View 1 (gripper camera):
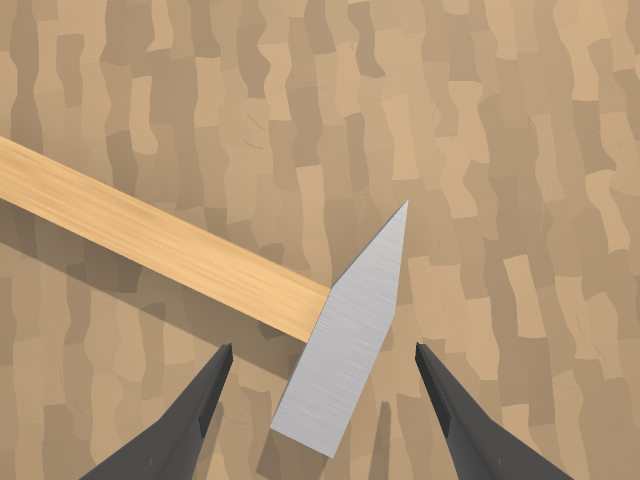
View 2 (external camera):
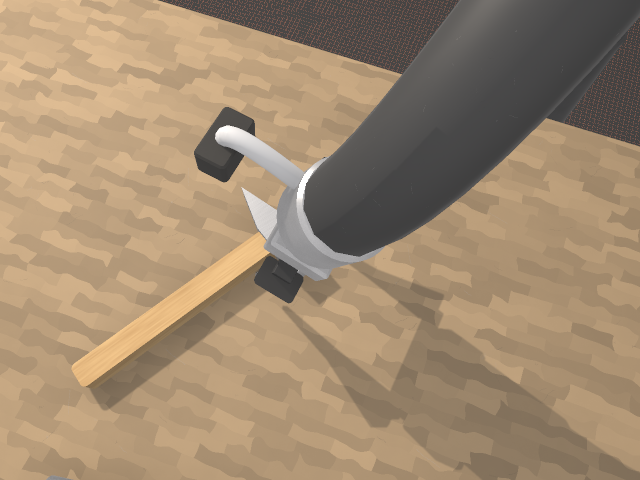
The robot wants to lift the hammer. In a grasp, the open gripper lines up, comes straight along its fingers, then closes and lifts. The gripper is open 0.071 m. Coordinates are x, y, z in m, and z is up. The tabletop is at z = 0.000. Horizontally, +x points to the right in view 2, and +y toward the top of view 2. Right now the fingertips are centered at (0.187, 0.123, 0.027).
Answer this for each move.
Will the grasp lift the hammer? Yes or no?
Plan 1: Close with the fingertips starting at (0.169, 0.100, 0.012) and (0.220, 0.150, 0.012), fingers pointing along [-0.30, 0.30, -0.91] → Yes
